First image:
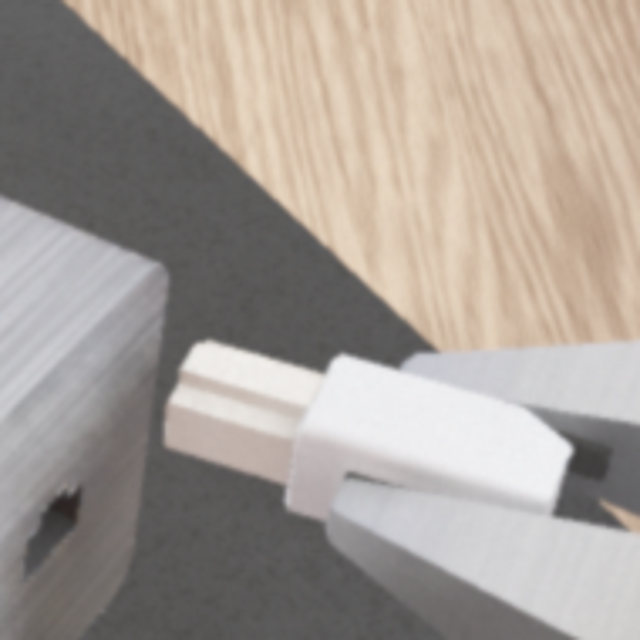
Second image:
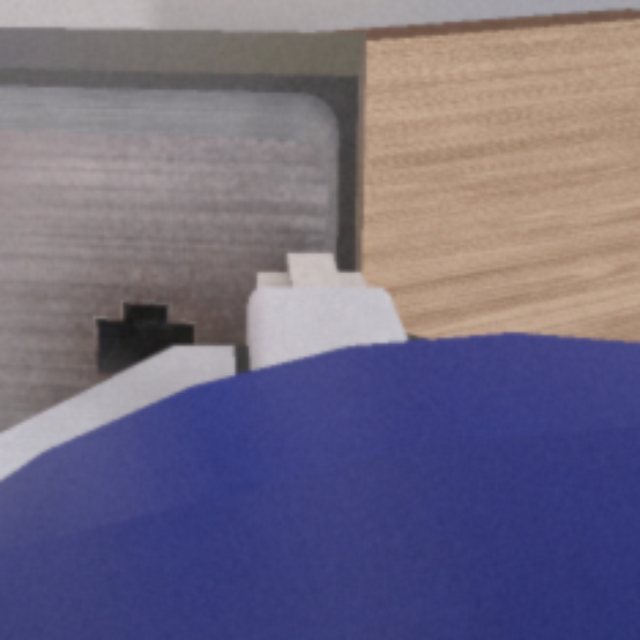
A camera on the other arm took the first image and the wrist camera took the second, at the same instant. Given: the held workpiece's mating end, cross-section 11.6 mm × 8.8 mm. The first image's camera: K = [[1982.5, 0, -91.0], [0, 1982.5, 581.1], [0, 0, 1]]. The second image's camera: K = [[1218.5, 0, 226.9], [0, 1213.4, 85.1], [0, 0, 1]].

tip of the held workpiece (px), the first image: x=184, y=392
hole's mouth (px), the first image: x=52, y=533
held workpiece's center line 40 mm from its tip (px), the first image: x=534, y=499
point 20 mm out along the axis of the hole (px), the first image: x=208, y=610
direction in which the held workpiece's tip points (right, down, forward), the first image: [-0.89, -0.32, 0.33]
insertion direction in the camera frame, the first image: [-0.82, -0.43, 0.38]
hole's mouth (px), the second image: x=145, y=348
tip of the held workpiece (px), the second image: x=309, y=299
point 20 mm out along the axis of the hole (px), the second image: x=106, y=424
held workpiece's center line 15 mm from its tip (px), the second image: x=318, y=348
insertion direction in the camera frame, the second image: [0.14, -0.19, 0.97]
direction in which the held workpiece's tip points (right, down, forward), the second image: [0.00, -0.15, 0.99]
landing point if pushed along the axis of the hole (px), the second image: x=311, y=285
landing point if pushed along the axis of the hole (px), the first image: x=150, y=377
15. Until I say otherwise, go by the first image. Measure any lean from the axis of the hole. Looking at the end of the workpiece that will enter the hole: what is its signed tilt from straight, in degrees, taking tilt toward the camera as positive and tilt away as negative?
4°
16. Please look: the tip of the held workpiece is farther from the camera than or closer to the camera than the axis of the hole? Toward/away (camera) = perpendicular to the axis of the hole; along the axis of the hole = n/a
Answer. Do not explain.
farther
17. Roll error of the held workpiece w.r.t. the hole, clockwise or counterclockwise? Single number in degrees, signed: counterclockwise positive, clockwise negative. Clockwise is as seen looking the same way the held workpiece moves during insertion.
0
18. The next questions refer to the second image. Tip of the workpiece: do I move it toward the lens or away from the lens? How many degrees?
Toward the lens, 5°
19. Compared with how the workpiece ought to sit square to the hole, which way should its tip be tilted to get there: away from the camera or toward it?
Toward it
